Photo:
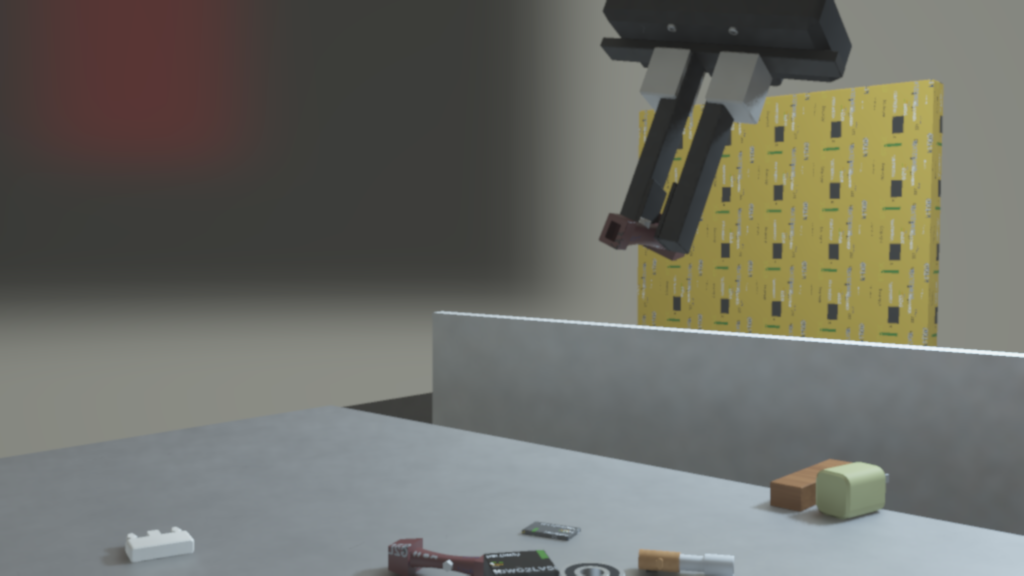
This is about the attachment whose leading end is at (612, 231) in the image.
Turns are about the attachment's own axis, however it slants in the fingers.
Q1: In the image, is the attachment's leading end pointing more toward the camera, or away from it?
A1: Toward
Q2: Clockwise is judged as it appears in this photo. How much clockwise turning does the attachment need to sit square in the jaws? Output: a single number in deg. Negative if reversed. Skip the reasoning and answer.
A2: -14
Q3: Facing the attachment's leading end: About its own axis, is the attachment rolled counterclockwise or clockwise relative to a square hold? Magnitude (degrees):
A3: 14° clockwise
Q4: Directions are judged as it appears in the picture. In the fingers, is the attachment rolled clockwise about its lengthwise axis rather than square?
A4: Yes
